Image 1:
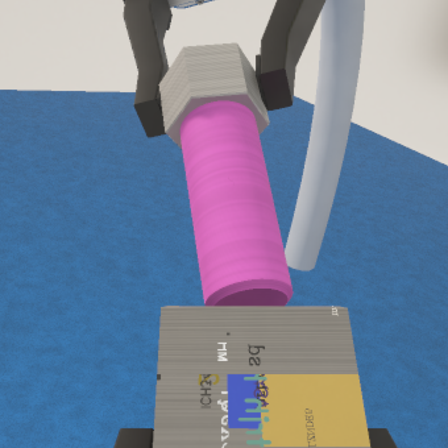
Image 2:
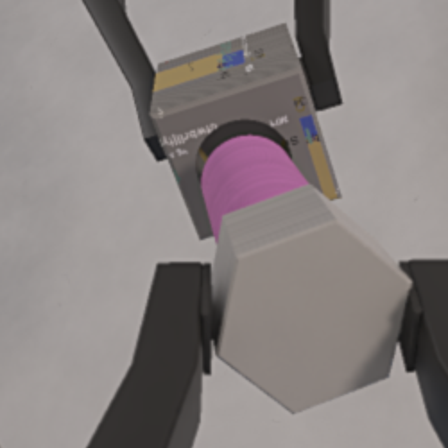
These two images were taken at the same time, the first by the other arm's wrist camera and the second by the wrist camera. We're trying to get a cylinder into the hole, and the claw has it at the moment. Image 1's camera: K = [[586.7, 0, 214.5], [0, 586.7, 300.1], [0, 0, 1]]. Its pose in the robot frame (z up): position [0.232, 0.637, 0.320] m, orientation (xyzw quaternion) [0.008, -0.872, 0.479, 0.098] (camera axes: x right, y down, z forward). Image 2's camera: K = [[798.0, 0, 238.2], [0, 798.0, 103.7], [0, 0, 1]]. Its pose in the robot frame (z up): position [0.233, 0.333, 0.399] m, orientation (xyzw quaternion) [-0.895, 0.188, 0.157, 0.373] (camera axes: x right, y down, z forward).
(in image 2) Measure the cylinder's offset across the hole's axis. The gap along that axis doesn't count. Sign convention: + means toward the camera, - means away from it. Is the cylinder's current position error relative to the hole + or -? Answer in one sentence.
The error is +.
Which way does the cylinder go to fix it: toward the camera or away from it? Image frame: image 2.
Away from the camera, 2.2 mm.
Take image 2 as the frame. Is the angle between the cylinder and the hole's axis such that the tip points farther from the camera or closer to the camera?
farther
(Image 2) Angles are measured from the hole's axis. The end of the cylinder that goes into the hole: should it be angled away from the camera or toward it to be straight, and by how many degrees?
Toward the camera, 11°
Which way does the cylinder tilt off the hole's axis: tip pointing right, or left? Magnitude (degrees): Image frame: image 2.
6 deg left
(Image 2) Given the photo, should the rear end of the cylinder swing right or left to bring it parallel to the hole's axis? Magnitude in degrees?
6 deg left
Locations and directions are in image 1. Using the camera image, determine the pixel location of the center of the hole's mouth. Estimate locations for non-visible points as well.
(254, 351)
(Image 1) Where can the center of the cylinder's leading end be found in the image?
(250, 305)
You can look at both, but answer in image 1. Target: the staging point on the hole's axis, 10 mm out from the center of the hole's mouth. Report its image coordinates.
(253, 322)
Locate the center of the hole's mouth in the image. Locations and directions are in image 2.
(244, 164)
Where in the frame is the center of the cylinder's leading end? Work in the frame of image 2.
(247, 179)
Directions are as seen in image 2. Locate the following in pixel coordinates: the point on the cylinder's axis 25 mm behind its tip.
(259, 205)
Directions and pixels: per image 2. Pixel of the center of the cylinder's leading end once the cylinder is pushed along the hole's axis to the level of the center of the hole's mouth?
(245, 157)
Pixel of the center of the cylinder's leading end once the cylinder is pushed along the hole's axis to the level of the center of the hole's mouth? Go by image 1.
(252, 347)
